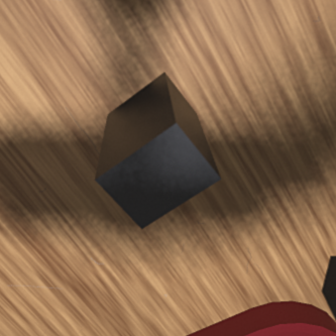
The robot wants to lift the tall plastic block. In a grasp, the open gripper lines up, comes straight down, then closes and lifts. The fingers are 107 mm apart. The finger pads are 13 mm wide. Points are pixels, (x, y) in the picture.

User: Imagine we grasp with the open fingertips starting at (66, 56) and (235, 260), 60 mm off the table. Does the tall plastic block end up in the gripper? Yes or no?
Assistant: Yes
